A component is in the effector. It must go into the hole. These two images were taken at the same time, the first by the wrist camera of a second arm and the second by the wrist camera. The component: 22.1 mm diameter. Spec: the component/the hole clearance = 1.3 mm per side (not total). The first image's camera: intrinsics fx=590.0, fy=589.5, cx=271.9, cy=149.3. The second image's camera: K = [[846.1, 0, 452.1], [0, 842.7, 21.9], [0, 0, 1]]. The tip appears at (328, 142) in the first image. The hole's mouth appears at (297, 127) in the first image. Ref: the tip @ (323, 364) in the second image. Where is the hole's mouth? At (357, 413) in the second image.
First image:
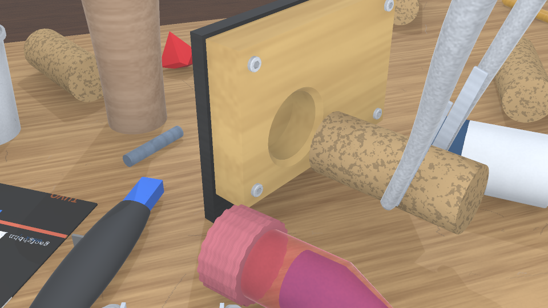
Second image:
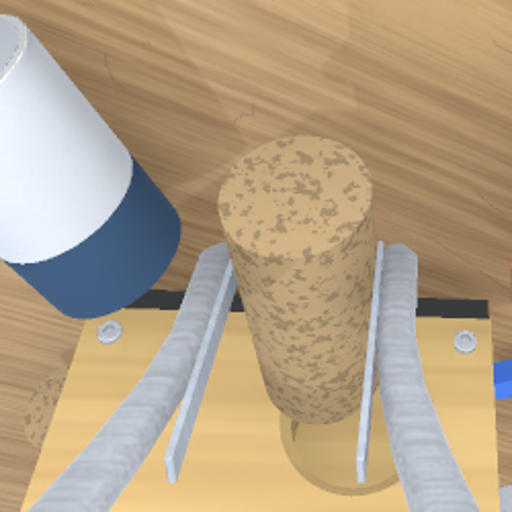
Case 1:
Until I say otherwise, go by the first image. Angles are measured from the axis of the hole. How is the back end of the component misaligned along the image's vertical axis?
Tilted up
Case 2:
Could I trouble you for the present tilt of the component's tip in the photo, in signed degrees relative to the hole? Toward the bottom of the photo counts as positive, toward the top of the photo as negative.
+2°
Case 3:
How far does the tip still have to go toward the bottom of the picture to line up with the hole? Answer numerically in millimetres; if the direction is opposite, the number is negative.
-0.1
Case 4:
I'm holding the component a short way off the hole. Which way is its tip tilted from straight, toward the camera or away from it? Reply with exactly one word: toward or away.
toward
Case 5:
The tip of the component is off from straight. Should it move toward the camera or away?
away
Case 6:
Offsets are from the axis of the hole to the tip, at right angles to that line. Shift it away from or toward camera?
Toward
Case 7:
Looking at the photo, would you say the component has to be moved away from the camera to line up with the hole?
No
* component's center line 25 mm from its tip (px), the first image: (393, 168)
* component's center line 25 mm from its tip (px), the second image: (311, 291)
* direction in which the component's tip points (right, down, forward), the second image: [-0.02, 0.75, 0.66]
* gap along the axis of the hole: 8.6 mm
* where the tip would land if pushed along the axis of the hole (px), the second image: (325, 386)
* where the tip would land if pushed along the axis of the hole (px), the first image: (308, 133)
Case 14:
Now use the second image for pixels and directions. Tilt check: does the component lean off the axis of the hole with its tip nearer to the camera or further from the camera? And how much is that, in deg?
1° nearer
